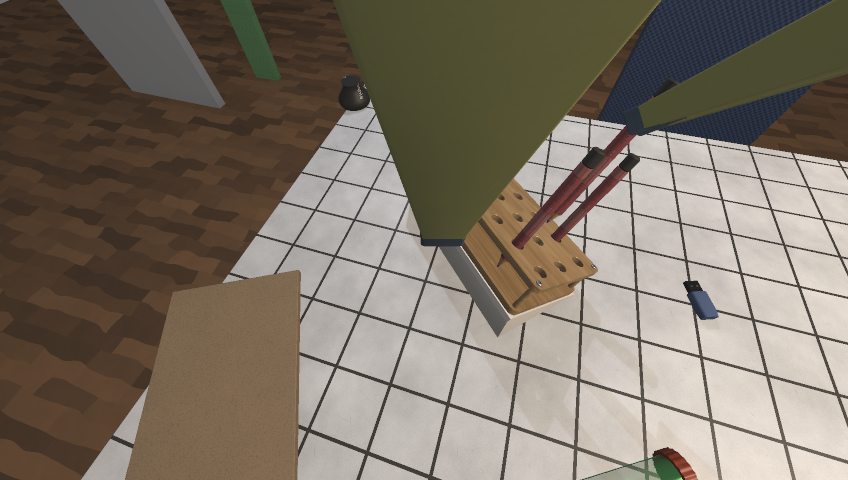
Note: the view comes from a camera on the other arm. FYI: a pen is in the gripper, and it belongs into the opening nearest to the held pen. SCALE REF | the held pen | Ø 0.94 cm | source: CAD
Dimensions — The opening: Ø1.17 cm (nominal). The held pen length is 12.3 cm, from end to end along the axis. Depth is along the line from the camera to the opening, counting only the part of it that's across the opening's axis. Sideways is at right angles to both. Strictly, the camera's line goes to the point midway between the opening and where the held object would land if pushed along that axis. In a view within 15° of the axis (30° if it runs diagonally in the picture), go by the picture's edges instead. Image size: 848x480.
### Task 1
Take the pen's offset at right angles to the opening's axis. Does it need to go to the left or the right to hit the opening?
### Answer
right
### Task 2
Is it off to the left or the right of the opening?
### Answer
left
